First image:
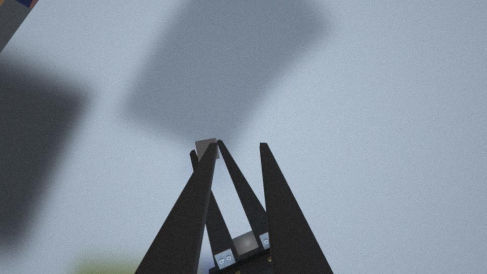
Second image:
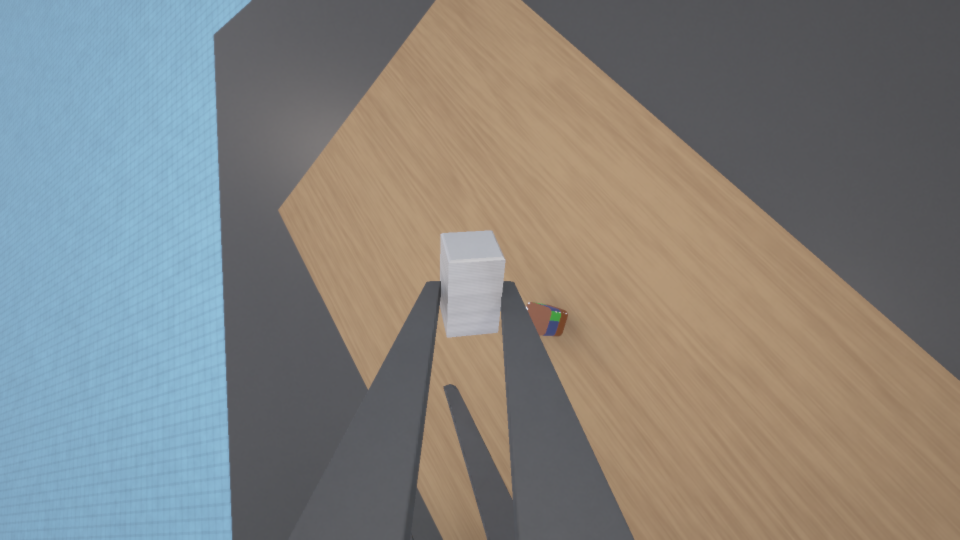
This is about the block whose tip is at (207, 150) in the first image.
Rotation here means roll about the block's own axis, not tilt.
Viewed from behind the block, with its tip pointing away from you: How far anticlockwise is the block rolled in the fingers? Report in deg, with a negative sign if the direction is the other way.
12
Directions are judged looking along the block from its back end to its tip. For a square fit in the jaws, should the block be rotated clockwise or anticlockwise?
clockwise
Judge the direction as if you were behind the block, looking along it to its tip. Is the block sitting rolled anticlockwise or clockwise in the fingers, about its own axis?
anticlockwise
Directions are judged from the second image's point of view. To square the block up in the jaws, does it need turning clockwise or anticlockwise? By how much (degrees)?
clockwise, 12°
